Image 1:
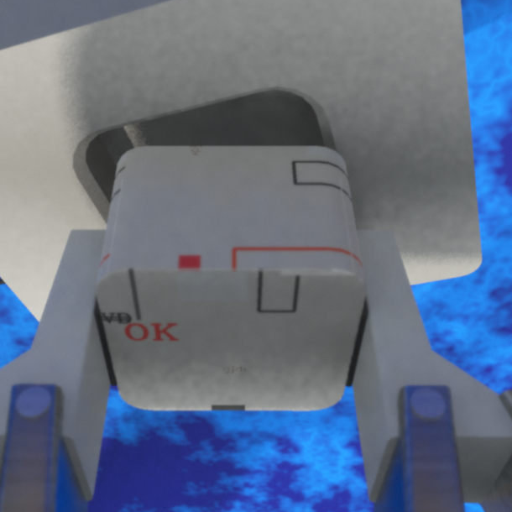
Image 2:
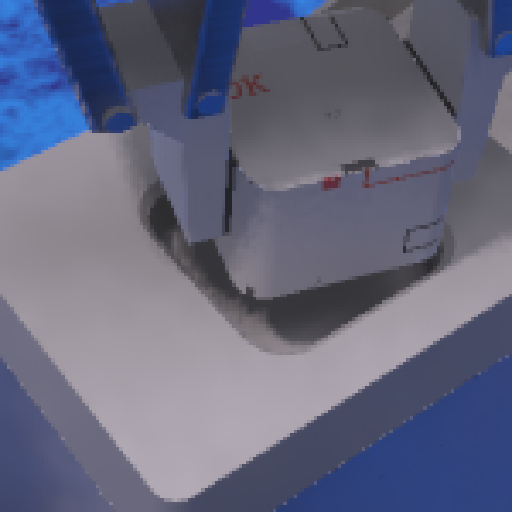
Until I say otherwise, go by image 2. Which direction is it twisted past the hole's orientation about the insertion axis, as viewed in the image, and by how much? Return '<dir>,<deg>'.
clockwise,17
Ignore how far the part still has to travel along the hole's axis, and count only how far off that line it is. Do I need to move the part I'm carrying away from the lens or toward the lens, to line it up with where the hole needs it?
I need to move it toward the lens.
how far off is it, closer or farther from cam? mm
farther, 1.0 mm
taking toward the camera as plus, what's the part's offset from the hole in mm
-1.0 mm
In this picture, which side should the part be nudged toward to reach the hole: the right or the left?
It should be nudged toward the left.
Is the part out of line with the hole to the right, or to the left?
right
